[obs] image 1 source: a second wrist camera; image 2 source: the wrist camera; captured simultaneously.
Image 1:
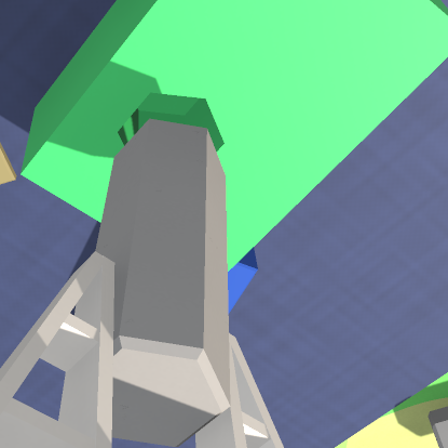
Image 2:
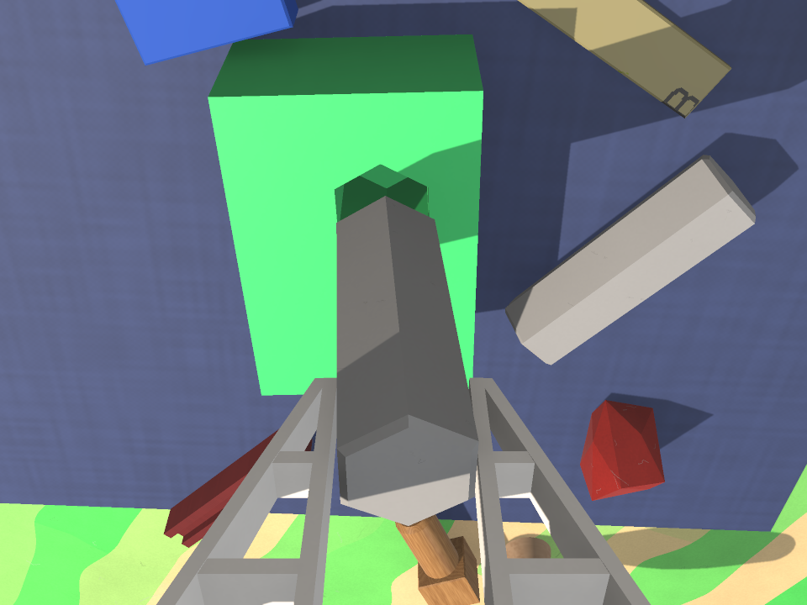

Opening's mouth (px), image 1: (171, 137)
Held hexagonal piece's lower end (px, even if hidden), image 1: (170, 163)
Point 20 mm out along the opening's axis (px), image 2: (380, 262)
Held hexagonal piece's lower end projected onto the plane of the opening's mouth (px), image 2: (386, 212)
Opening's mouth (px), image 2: (382, 211)
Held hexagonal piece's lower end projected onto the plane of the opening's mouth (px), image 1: (168, 134)
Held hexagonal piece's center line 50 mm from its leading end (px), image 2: (400, 398)
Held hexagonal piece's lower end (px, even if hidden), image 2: (385, 242)
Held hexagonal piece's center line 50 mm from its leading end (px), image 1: (156, 319)
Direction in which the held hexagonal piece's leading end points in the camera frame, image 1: [0.06, -0.56, 0.83]
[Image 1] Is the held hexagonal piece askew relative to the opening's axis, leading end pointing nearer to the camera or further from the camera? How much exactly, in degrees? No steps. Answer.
Further, 1°
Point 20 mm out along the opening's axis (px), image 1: (174, 185)
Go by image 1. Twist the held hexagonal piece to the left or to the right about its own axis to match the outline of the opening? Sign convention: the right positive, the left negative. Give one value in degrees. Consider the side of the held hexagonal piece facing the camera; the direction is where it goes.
-1
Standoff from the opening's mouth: 12.4 mm
